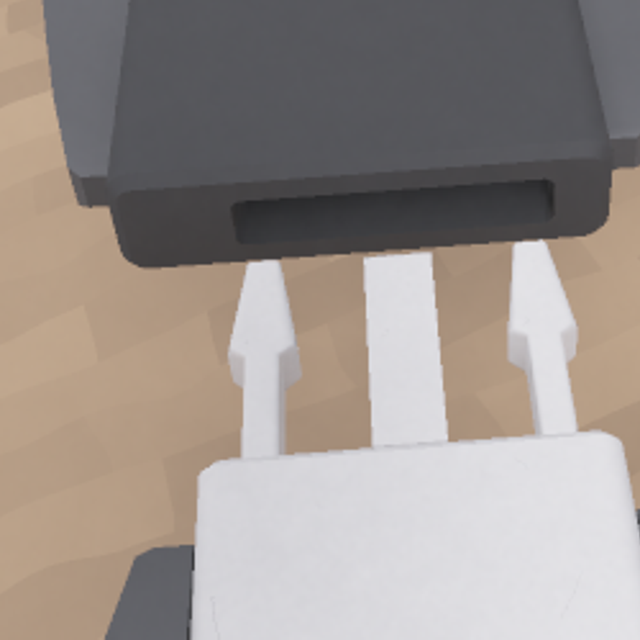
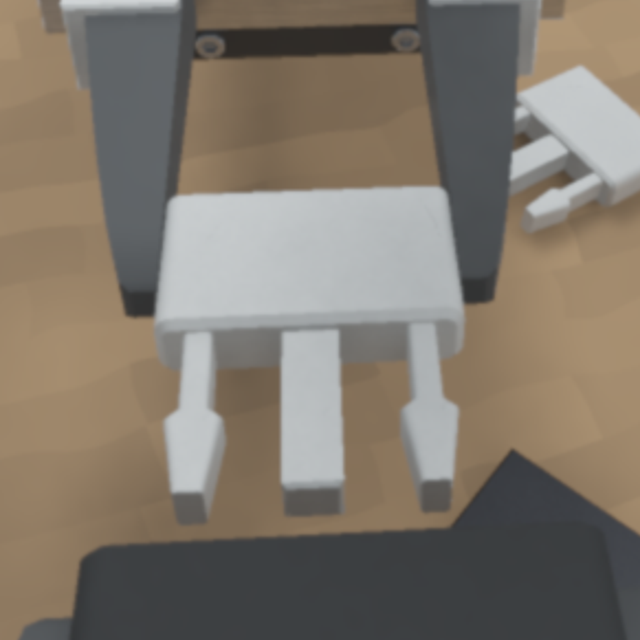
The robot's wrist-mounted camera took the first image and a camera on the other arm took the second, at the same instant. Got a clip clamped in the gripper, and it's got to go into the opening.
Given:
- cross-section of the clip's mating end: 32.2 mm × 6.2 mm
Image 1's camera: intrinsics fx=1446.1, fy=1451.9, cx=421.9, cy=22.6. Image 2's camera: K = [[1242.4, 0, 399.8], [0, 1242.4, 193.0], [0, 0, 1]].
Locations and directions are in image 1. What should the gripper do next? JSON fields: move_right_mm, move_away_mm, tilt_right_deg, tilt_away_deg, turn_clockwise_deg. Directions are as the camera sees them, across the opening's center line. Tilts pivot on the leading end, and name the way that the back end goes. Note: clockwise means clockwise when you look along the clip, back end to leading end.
{"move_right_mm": 0.0, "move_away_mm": 0.0, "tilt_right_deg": 0, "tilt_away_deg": 0, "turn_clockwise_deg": 0}
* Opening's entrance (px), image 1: (394, 212)
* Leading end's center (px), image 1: (398, 271)
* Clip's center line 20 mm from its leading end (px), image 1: (411, 453)
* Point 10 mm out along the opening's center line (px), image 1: (399, 291)
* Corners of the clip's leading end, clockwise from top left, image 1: (246, 262), (546, 240), (545, 280), (253, 302)
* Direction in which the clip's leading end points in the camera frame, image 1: [-0.07, -0.66, 0.75]
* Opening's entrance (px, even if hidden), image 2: (314, 567)
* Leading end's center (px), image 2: (313, 502)
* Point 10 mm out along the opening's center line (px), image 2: (313, 482)
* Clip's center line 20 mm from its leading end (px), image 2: (311, 354)
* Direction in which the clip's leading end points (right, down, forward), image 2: [0.07, 0.68, -0.73]
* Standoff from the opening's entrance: 7.6 mm
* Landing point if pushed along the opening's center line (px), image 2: (314, 567)
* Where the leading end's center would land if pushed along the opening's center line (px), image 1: (394, 212)
